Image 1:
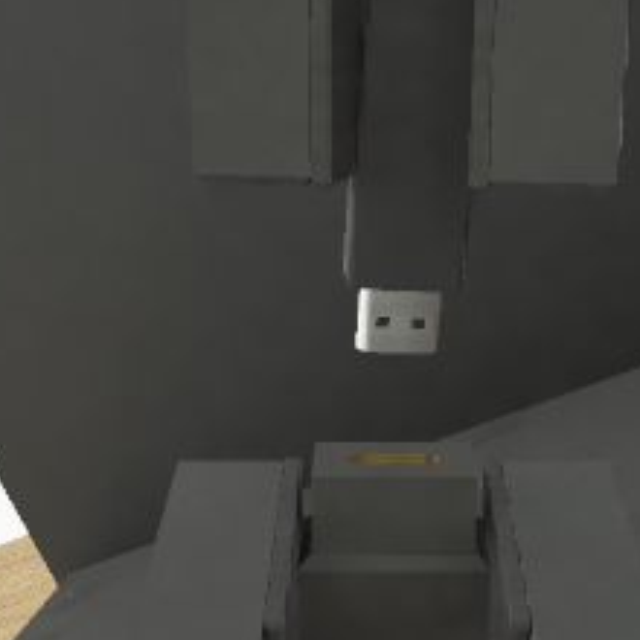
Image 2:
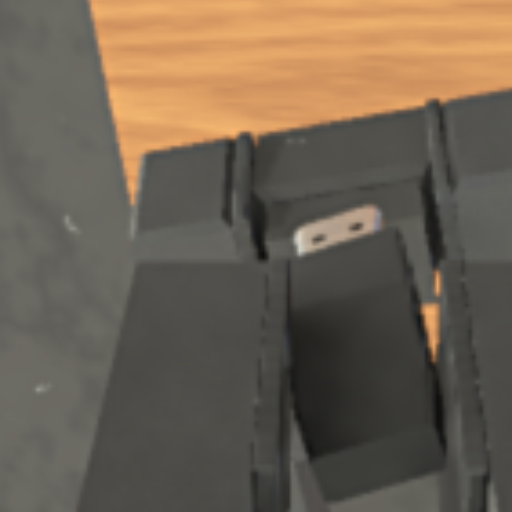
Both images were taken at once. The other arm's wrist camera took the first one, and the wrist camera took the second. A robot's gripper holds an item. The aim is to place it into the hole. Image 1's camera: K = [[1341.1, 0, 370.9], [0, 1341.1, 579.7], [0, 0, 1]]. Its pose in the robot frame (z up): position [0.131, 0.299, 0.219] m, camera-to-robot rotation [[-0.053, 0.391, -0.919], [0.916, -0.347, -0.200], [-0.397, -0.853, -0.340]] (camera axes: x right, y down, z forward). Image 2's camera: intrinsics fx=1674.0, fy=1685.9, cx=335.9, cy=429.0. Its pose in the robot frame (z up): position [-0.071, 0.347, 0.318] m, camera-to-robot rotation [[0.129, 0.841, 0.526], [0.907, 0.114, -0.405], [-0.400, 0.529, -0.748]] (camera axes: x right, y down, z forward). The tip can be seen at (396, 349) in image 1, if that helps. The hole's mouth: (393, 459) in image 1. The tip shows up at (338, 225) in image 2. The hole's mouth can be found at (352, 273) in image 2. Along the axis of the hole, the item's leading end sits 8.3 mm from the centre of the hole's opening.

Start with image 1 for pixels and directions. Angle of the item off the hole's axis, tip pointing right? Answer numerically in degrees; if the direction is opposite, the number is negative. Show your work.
Tip at (396, 349)
30 mm back along its center line: (423, 38)
If it were straight, that would be at (398, 35)
The difference has a component of 24.4 px right
At about 10.8 px/mm, that's 24.4 / 10.8 = 2.3 mm
Its rear end leans asin(2.3 / 30) = 4° that way, so its tip points left
Final answer: -4

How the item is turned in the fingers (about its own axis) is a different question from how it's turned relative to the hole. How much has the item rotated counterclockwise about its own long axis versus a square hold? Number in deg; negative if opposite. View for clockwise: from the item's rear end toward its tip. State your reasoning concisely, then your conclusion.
Across its tip, its midline runs from (356, 348) to (435, 351)
Square in the fingers, that would run from (357, 344) to (435, 355)
So it's rolled about 17° counterclockwise
Final answer: 17

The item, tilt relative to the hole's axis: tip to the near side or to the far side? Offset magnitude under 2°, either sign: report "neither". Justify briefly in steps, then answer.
If it were straight, the item would be seen about 74° from end-on
It's seen about 71° from end-on
Its rear end leans 74 - 71 = 3° to the near side, so its tip points to the far side
Final answer: Far side

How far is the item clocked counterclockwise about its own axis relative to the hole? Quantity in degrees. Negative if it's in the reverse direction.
7

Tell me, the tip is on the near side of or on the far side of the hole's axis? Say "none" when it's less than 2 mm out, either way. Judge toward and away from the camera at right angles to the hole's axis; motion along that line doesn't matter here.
Far side

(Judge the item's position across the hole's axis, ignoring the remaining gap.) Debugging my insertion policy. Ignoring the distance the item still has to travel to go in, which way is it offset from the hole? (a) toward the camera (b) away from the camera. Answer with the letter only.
b
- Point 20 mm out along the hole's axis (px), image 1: (395, 255)
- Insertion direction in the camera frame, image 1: [0.00, 0.90, 0.43]
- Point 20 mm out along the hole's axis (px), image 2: (354, 381)
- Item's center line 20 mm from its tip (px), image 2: (359, 347)
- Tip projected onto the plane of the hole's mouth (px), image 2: (338, 186)
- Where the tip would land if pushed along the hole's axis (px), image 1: (395, 427)

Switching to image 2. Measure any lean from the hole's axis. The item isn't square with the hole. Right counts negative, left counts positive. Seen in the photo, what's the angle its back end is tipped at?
-5°

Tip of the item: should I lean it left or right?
Right.

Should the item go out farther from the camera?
Yes

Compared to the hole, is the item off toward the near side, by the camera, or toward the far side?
Toward the near side, 9.7 mm.
